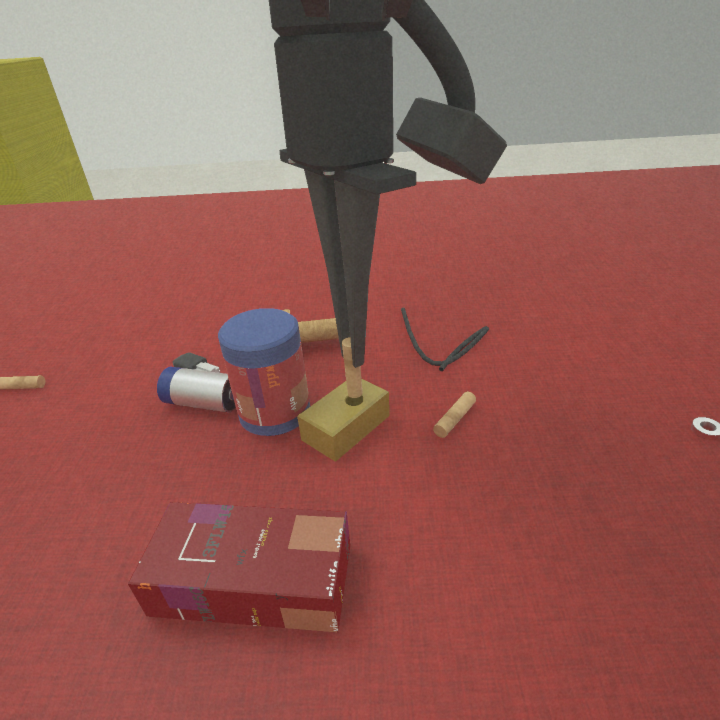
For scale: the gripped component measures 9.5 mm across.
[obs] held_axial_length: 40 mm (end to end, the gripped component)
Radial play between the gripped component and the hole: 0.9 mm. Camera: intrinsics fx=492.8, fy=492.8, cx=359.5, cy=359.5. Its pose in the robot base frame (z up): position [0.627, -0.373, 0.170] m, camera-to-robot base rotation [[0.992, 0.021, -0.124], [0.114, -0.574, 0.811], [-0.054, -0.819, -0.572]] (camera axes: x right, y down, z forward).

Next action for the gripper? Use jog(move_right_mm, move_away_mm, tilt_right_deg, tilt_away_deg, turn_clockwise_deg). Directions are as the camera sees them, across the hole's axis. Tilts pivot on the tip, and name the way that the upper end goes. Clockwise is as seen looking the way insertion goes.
jog(-0.9, -3.4, 1, 3, 0)
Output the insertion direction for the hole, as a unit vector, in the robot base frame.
[0.00, 0.00, -1.00]
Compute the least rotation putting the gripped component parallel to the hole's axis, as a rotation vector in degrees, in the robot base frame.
[-3, 1, 0]
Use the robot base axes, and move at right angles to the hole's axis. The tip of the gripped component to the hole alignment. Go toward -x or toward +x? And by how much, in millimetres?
0 mm
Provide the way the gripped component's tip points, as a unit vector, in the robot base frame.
[0.01, 0.05, -1.00]
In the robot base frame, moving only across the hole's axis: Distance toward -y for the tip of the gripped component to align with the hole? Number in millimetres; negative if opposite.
3
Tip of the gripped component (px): (355, 393)
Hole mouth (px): (354, 399)
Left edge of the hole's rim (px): (345, 400)
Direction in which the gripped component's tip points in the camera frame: [0.07, 0.79, 0.61]
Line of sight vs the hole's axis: 51°
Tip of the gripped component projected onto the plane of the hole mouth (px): (355, 396)
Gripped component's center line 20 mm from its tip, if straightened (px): (353, 367)
